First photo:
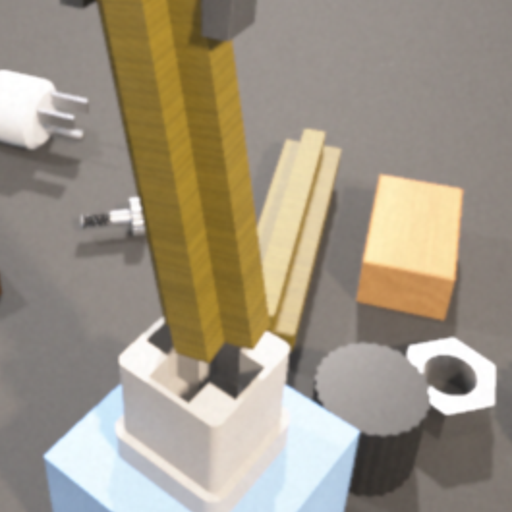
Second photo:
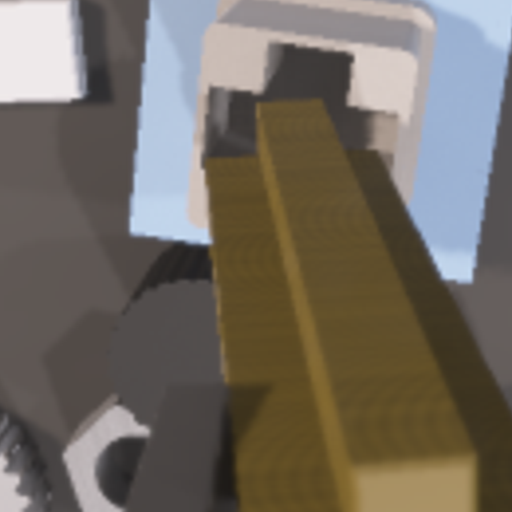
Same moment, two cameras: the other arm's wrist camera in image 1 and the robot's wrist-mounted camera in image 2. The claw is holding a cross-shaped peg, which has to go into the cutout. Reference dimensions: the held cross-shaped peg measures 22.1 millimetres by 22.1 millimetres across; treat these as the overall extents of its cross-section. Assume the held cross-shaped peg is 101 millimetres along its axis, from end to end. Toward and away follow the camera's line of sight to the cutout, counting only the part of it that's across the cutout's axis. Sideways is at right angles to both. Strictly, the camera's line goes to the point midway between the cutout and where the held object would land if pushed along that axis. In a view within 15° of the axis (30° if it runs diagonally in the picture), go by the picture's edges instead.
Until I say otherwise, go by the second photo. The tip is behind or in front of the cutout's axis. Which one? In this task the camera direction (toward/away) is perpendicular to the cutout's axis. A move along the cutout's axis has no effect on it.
Behind

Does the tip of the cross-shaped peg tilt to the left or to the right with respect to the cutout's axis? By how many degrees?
Left, 11 deg

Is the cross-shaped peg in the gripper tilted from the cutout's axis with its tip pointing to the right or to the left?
Left

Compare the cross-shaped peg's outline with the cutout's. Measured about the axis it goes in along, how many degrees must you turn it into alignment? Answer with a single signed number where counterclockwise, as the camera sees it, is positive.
-9 degrees

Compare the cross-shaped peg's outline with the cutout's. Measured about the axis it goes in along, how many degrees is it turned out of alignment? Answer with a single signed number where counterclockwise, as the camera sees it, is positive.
+9 degrees
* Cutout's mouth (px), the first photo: (204, 353)
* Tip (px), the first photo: (216, 326)
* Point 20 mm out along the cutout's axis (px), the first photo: (205, 290)
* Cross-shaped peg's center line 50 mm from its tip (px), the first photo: (183, 131)
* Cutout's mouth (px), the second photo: (299, 141)
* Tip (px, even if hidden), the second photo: (292, 183)
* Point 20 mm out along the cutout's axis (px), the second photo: (282, 180)
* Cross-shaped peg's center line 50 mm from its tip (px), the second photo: (334, 328)
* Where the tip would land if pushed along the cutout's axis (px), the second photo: (296, 174)
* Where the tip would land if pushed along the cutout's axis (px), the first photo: (216, 341)

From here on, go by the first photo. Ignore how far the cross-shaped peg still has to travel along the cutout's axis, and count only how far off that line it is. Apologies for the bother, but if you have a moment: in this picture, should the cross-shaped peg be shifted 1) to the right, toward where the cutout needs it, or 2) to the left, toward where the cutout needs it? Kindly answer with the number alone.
2

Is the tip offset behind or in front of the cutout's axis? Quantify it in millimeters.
Behind, 3.6 mm

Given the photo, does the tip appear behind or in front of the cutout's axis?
Behind
